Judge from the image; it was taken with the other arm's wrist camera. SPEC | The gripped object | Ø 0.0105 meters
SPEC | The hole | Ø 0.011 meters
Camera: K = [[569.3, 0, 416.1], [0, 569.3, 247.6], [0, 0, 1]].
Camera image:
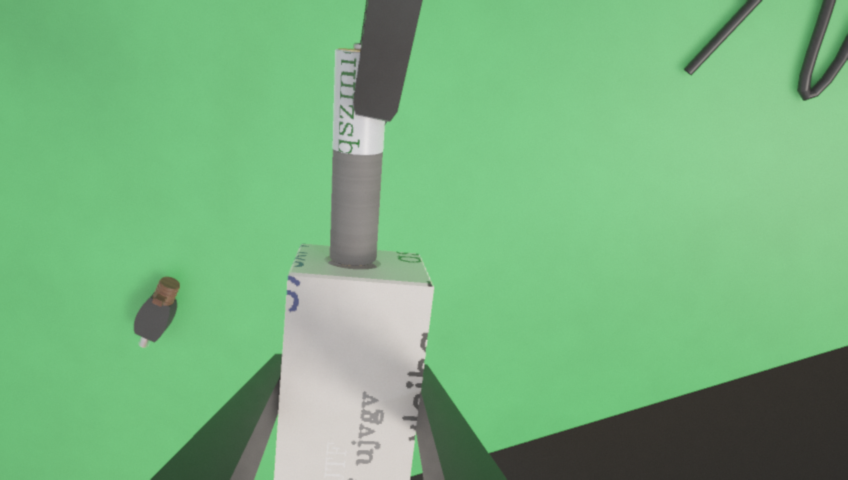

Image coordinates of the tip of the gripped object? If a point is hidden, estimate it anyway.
[353, 257]
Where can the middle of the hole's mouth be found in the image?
[352, 261]
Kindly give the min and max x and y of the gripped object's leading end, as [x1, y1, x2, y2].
[330, 249, 375, 266]
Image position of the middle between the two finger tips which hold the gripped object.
[370, 121]
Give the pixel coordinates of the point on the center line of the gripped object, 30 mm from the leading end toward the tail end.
[359, 122]
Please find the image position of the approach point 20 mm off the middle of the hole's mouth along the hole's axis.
[361, 172]
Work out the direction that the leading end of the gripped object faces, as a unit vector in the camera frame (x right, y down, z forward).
[-0.08, 0.93, 0.35]
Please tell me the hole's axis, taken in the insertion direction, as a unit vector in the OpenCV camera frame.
[-0.11, 0.97, 0.22]
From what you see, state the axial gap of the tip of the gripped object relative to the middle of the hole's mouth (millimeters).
0.8 mm
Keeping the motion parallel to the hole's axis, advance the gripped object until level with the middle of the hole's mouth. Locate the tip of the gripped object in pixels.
[352, 261]
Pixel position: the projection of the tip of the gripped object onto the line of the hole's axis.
[353, 258]
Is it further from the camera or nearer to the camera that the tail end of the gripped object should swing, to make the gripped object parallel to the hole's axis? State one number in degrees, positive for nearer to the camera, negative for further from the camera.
-8
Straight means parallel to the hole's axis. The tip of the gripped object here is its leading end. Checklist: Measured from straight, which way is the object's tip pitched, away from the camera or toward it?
The tip is pitched 8° away from the camera.
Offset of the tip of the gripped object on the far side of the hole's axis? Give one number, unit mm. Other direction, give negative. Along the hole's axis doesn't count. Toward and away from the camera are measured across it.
0.1
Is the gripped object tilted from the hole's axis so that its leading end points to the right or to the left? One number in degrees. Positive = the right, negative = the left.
3
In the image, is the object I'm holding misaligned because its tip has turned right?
Yes
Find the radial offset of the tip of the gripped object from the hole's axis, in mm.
0.1 mm
